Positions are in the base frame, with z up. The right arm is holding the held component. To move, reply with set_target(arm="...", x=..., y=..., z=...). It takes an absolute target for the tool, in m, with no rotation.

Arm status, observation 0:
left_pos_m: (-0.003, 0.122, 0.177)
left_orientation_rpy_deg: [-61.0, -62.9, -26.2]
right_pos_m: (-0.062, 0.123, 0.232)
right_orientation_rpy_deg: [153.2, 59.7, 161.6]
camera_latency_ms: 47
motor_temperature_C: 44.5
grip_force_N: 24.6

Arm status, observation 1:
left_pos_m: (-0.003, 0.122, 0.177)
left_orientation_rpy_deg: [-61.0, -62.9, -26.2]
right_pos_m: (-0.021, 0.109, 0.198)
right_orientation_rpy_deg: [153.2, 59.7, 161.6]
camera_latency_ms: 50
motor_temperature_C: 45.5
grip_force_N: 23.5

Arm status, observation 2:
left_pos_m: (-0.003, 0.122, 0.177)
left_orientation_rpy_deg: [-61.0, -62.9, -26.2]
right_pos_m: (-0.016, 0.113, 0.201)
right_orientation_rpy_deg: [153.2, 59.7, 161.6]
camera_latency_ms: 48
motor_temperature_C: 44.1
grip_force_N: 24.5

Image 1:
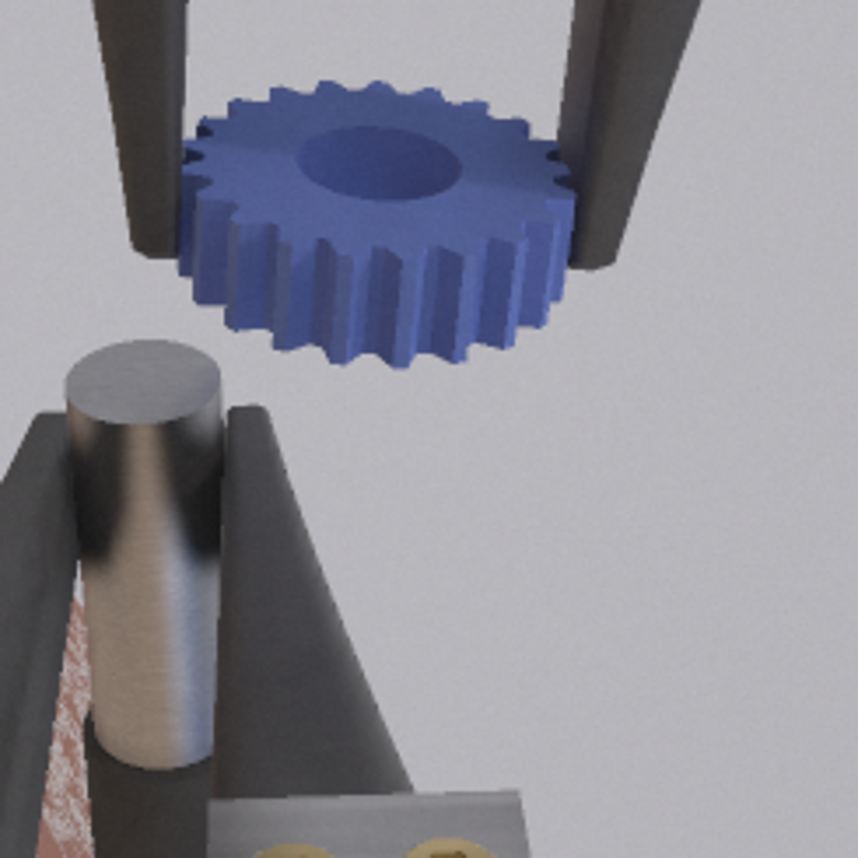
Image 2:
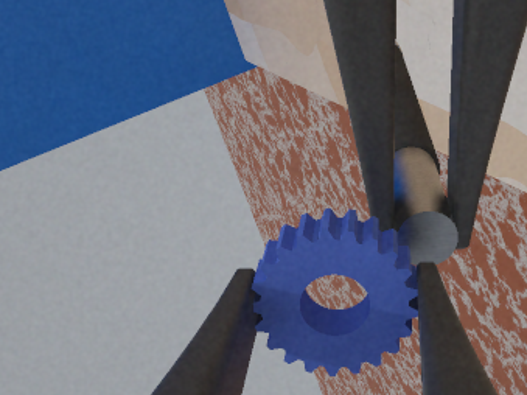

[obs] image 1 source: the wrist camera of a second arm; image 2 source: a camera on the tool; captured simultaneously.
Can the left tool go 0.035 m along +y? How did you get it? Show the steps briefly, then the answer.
Now at (-0.003, 0.122, 0.177)
Move by (0.000, 0.035, 0.000)
x: -0.003 + 0.000 = -0.003
y: 0.122 + 0.035 = 0.157
z: 0.177 + 0.000 = 0.177
Answer: set_target(arm="left", x=-0.003, y=0.157, z=0.177)

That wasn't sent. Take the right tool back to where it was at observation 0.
set_target(arm="right", x=-0.062, y=0.123, z=0.232)
